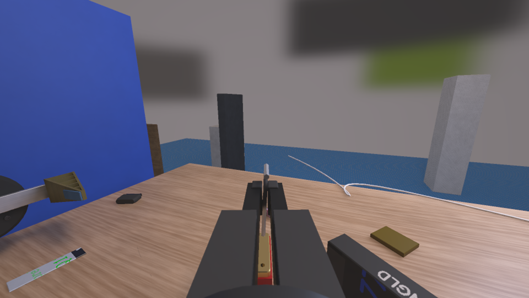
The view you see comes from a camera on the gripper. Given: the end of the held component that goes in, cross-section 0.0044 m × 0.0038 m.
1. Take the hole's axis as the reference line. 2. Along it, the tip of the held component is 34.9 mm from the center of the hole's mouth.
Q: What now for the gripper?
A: Tilt the held component's back end 3° to the left, pivoting on its bottom. Move the held component 1 mm to the left and 1 mm further from the camera. Then push it straight in.
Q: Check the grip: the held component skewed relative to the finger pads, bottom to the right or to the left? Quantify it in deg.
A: 3° left
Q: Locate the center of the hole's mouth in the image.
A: (262, 265)
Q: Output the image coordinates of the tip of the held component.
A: (263, 235)
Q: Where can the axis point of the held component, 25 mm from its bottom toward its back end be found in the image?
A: (264, 211)
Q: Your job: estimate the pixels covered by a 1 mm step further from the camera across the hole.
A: 0.8
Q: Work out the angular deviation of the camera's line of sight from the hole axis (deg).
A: 46
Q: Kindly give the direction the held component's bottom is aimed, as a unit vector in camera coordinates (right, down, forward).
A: [-0.04, 0.97, 0.23]
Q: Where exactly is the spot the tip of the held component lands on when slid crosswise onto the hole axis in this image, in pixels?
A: (262, 234)
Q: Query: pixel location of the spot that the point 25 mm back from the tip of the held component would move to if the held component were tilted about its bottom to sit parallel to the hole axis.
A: (263, 211)
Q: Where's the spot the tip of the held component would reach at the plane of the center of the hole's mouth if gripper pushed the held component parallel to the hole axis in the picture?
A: (263, 266)
